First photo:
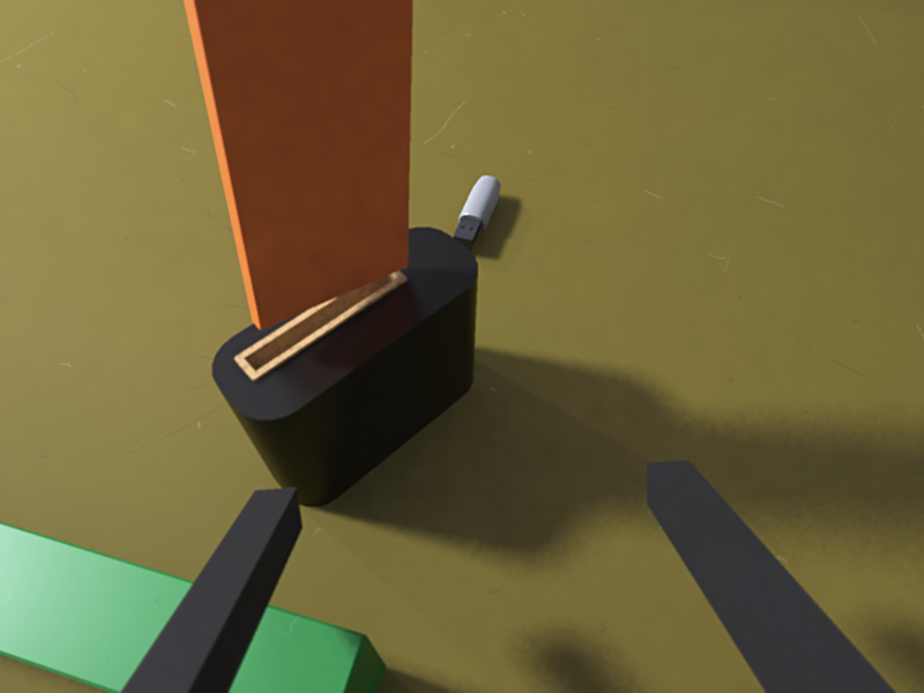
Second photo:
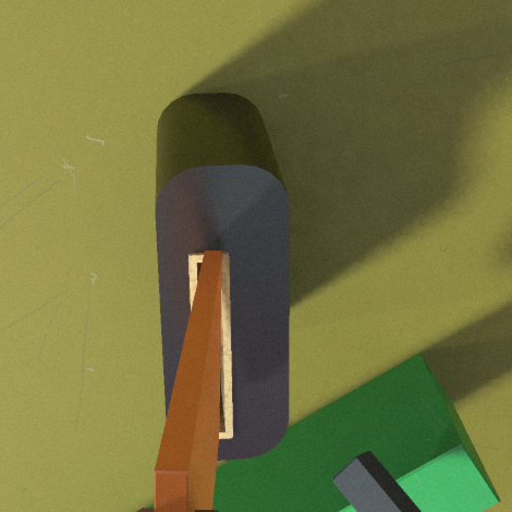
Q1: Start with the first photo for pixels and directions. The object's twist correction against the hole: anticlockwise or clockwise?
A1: The twist correction is anticlockwise.

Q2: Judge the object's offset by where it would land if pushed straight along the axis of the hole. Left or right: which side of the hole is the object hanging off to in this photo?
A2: right

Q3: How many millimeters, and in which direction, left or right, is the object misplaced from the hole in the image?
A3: 4.1 mm, right

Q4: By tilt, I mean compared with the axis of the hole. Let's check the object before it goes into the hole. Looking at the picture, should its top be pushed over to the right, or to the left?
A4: Left

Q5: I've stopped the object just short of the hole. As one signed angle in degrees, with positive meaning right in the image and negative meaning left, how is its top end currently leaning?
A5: 7°

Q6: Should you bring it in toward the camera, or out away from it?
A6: In toward the camera

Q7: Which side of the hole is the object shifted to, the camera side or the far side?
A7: The far side, 2.0 mm.

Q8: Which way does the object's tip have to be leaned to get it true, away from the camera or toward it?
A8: Away

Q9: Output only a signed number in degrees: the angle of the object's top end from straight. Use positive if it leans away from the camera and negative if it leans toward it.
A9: 9

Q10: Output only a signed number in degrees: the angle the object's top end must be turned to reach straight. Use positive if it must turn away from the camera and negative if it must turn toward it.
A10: -9
